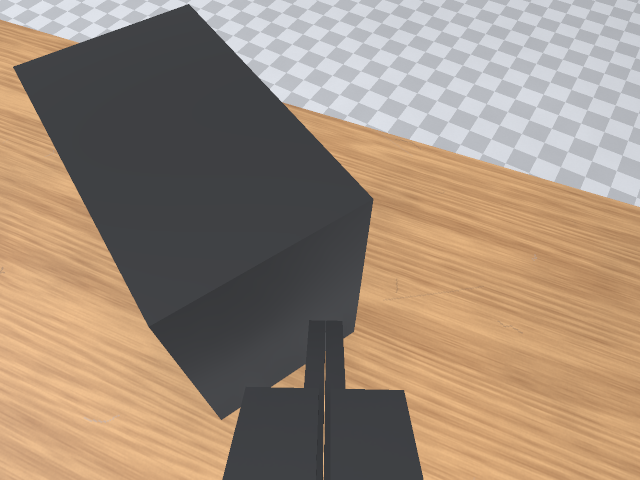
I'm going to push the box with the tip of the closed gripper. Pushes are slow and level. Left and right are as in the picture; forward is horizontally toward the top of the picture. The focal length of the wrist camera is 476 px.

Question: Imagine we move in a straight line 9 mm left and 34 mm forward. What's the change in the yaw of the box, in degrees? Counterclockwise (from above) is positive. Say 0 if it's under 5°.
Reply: 12

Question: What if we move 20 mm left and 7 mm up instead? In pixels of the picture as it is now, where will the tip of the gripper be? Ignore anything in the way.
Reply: [243, 348]

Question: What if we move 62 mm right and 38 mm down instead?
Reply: [516, 397]

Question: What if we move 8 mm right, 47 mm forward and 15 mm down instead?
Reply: [348, 237]

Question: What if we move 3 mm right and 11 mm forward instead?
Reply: [334, 318]
